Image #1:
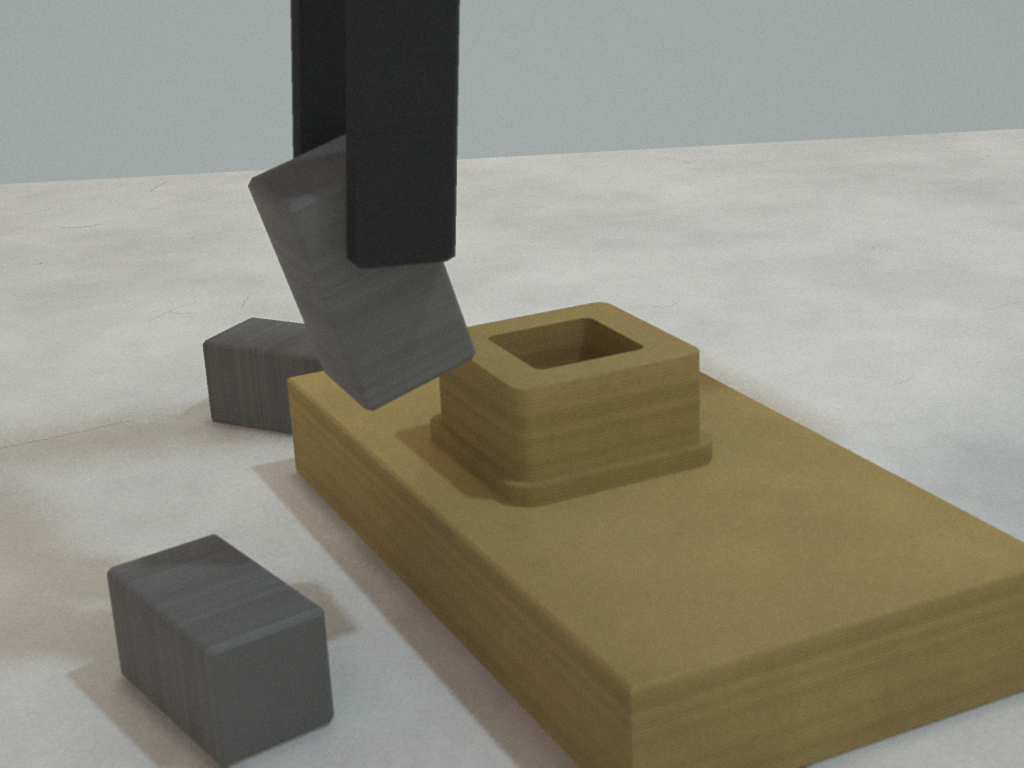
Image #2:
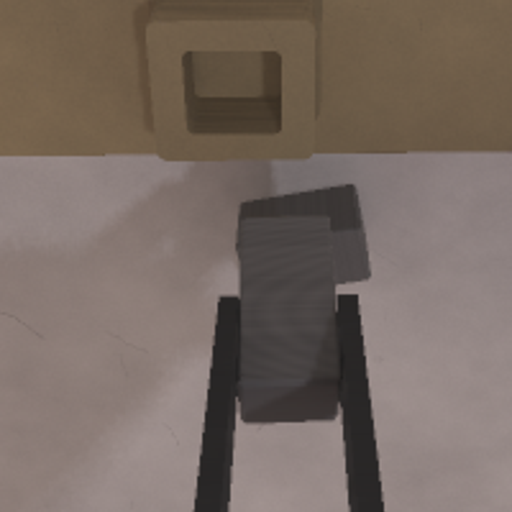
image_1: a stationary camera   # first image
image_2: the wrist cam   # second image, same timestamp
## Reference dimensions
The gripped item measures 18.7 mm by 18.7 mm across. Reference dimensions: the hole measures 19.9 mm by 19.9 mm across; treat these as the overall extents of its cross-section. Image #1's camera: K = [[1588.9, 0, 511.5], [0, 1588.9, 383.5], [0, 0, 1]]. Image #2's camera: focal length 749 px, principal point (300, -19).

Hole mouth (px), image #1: (564, 342)
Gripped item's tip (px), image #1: (400, 367)
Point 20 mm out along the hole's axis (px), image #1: (560, 224)
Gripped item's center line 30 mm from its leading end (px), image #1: (331, 189)
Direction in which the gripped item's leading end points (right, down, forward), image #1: [0.29, 0.84, 0.47]
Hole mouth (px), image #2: (233, 93)
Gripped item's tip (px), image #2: (285, 237)
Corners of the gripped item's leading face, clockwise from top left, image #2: (244, 216), (325, 214), (322, 255), (247, 258)
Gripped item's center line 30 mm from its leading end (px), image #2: (289, 383)
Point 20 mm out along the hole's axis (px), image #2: (225, 154)
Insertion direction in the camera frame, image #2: [-0.02, -0.41, 0.91]
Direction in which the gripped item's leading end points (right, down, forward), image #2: [-0.04, -0.65, 0.76]
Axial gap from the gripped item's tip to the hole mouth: 5.3 mm
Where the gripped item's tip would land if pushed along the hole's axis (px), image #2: (285, 220)
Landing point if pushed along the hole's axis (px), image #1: (403, 400)

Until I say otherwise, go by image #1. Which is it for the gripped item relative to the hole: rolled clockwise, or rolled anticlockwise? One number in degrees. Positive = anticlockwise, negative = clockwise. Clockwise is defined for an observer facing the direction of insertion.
0

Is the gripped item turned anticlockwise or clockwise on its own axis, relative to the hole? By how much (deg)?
0°

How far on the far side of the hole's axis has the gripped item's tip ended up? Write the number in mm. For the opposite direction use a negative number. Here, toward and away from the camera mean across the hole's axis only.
-23.1

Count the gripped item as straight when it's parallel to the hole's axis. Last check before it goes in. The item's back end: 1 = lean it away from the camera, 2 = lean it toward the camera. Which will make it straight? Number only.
1

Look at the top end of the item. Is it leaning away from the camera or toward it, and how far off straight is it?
Toward the camera, 8 degrees

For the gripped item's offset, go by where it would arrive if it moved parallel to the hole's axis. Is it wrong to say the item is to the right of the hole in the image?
Yes

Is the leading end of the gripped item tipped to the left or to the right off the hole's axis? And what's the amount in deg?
Right, 15°
